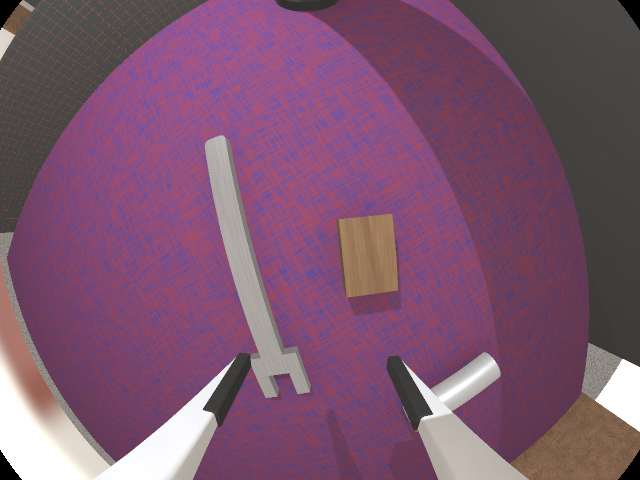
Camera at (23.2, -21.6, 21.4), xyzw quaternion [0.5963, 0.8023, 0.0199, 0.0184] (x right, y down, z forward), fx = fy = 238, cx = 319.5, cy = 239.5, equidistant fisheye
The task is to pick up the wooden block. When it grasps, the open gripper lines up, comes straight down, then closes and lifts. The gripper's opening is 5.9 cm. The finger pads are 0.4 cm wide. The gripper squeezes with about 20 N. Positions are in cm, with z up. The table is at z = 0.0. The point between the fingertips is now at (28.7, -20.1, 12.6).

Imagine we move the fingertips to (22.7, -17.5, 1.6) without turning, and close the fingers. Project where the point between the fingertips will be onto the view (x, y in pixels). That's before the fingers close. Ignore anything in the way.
(369, 235)

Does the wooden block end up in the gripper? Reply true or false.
true

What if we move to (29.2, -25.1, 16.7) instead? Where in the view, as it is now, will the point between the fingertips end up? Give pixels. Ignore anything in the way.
(153, 387)

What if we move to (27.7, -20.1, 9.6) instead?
(325, 318)

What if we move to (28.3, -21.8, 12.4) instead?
(283, 344)

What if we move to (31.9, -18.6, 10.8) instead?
(327, 397)
